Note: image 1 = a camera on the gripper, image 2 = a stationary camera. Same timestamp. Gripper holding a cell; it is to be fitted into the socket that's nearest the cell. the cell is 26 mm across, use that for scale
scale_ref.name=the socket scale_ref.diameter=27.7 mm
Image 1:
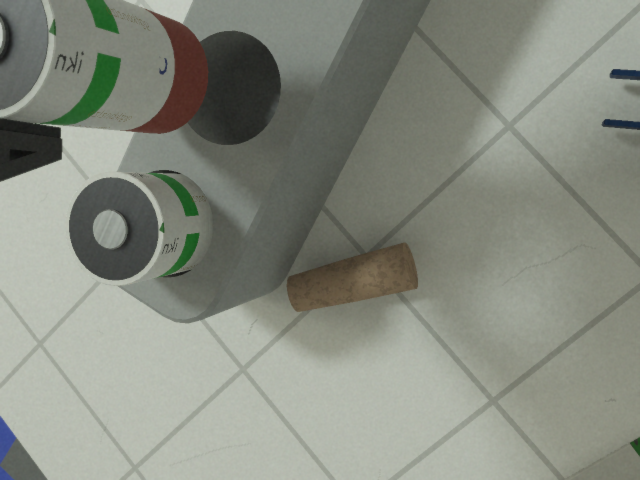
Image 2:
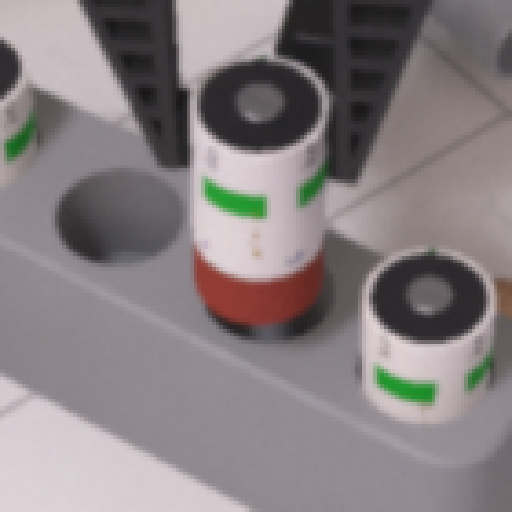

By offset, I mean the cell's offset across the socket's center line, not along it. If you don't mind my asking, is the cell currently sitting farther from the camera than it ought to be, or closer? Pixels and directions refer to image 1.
farther
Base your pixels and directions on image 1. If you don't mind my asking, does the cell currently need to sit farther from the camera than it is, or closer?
closer
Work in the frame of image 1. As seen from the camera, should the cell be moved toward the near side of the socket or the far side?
near
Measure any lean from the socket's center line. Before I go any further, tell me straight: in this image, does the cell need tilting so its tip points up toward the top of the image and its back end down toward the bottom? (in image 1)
No
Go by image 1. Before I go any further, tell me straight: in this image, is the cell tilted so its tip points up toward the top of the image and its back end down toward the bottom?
Yes
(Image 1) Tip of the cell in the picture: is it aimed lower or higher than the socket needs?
higher
